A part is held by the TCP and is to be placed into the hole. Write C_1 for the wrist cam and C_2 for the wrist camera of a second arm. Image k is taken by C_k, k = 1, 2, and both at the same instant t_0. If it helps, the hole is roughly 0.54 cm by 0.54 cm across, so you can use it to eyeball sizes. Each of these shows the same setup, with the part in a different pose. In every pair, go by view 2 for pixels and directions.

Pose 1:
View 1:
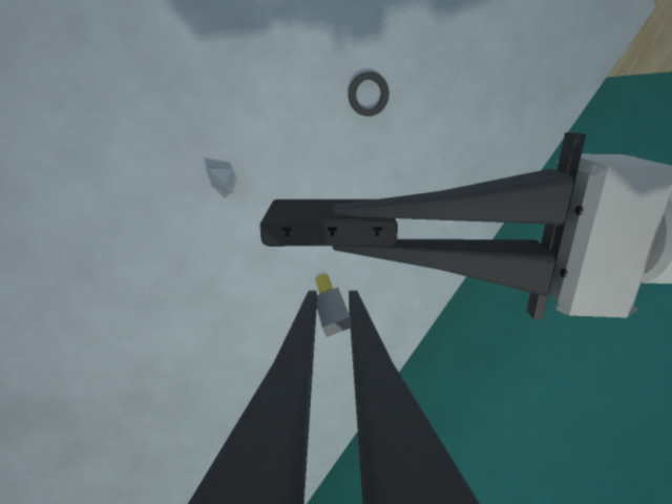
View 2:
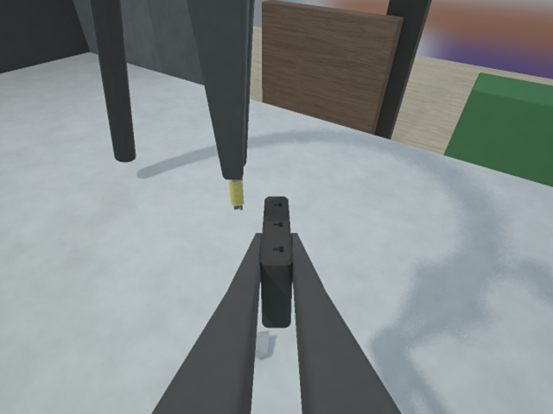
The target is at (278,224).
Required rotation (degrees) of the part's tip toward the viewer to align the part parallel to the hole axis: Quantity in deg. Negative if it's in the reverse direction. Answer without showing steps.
9
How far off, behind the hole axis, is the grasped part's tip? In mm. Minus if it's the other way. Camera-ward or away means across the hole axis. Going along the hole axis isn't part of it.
8
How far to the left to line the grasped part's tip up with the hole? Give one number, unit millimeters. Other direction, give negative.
-23
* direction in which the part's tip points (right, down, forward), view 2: [-0.01, 0.80, 0.60]

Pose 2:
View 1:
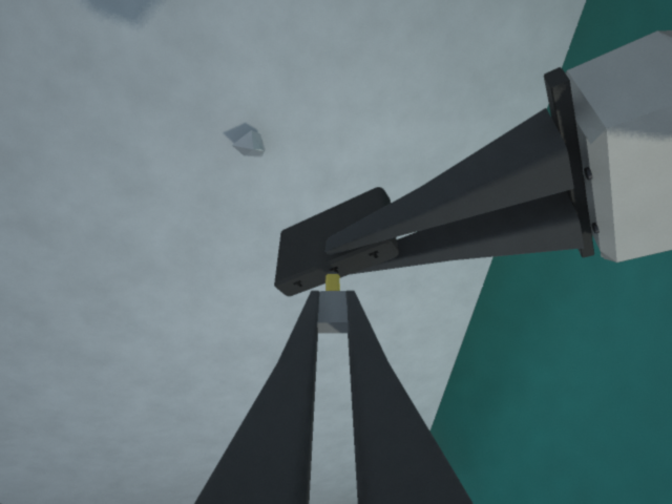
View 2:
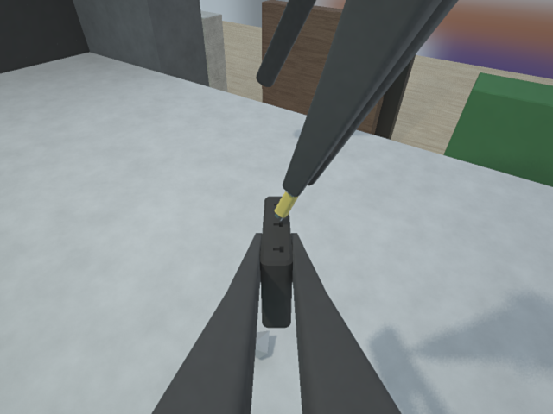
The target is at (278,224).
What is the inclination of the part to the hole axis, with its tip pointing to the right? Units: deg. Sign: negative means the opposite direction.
-22
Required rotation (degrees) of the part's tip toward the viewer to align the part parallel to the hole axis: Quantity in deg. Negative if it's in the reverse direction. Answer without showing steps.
14
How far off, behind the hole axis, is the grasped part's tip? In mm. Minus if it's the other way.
2
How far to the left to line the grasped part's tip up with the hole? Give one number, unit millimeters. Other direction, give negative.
0
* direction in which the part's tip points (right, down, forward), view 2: [-0.38, 0.69, 0.62]
